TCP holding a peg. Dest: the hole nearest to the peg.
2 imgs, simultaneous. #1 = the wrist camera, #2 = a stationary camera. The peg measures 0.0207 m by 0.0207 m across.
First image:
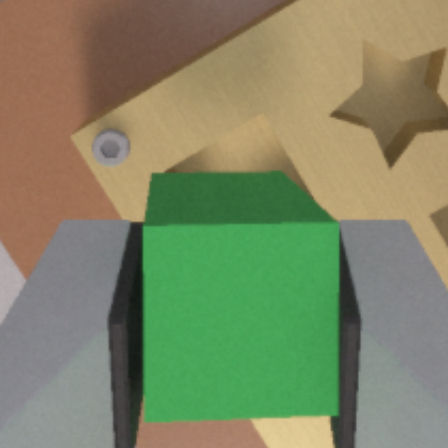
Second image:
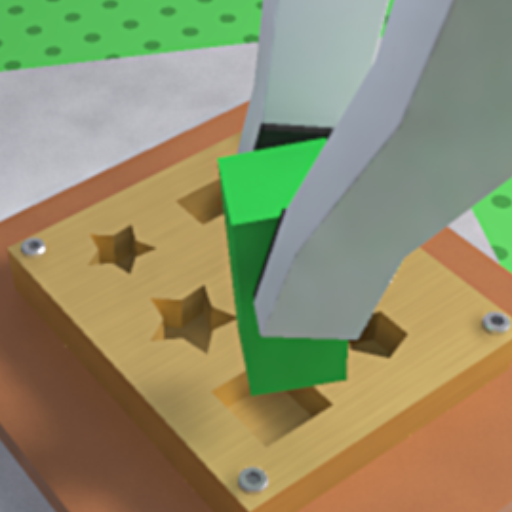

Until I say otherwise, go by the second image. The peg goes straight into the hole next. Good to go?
Not yet. Tilt the peg's back end 8 degrees to the right and 2 degrees toward the viewer, pivoting on its tip. Twist it 31 degrees anticlockwise, as seen from its back end. Move the peg 2.8 mm to the left and 3.6 mm away from the viewer. Then slide it straight in.
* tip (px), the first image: (217, 237)
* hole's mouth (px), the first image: (242, 190)
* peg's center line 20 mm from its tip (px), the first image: (225, 265)
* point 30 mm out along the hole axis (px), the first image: (244, 244)
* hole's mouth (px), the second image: (271, 398)
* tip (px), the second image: (290, 354)
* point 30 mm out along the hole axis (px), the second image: (283, 314)
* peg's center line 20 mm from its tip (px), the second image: (286, 287)
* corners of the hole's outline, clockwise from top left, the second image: (210, 391), (276, 351), (333, 404), (266, 447)
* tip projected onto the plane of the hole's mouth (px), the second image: (281, 411)
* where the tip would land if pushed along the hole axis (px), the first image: (219, 200)
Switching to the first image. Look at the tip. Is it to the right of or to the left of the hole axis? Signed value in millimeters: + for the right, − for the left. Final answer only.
-4.2
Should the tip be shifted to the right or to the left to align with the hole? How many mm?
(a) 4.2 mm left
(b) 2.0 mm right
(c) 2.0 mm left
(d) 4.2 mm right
d
